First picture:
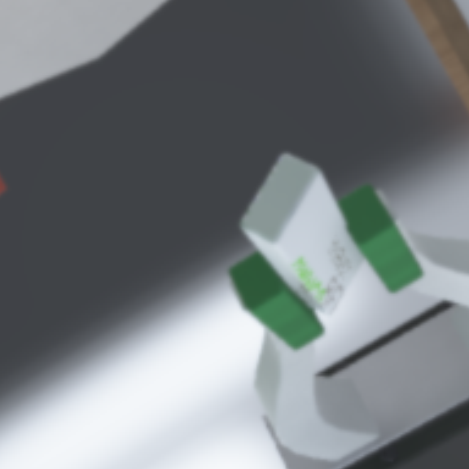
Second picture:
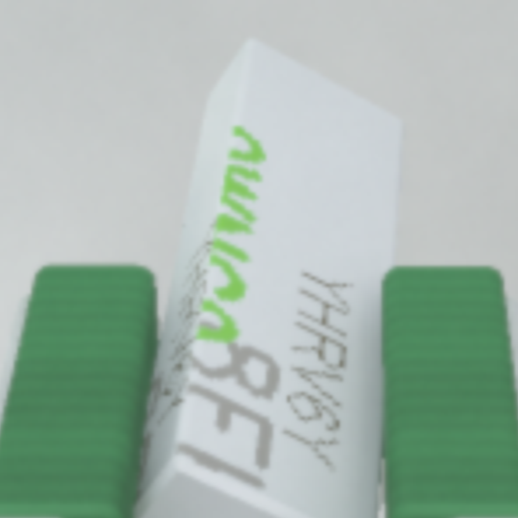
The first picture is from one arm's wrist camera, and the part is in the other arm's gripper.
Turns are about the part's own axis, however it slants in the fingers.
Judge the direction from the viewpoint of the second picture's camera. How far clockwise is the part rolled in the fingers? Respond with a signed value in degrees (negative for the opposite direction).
30.8

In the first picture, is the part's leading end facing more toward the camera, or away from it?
Toward
